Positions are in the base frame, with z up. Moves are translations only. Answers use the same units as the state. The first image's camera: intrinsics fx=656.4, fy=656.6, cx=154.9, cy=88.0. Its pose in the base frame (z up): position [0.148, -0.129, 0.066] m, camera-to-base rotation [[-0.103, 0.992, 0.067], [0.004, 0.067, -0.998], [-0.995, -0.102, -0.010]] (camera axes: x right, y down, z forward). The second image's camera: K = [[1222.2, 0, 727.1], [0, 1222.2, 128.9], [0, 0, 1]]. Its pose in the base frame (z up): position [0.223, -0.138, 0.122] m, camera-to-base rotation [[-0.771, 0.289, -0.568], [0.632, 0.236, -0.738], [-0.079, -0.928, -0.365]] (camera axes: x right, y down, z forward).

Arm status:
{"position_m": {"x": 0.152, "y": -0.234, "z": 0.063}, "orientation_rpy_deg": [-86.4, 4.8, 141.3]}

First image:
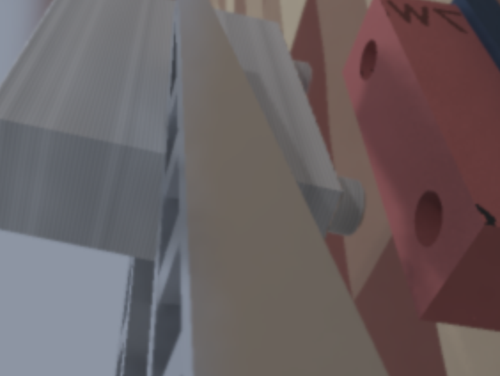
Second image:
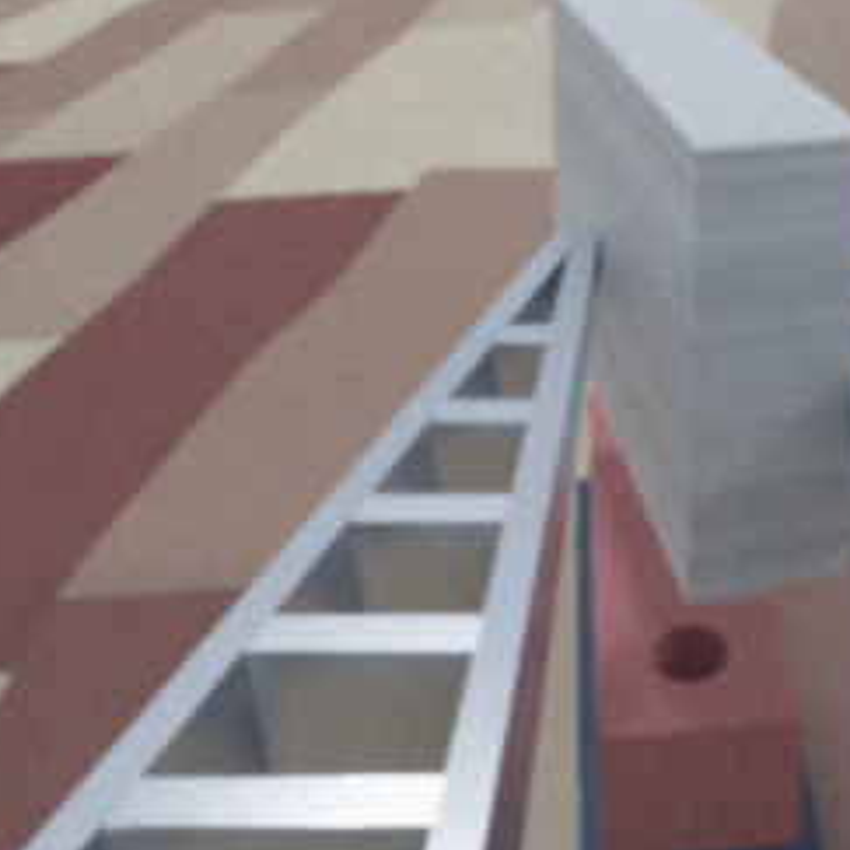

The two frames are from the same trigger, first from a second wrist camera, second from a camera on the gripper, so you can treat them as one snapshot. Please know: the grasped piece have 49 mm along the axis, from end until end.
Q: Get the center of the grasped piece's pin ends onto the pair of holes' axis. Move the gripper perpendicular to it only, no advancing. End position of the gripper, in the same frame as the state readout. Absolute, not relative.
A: {"x": 0.149, "y": -0.238, "z": 0.063}
